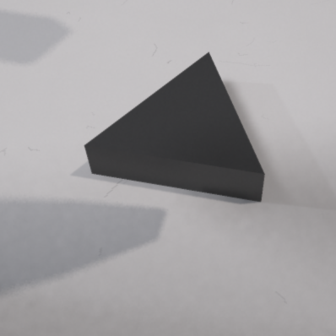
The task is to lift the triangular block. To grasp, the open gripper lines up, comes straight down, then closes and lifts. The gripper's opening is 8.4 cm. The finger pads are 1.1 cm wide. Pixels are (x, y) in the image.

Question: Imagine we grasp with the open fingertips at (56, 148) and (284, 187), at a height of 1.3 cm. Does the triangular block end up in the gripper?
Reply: Yes
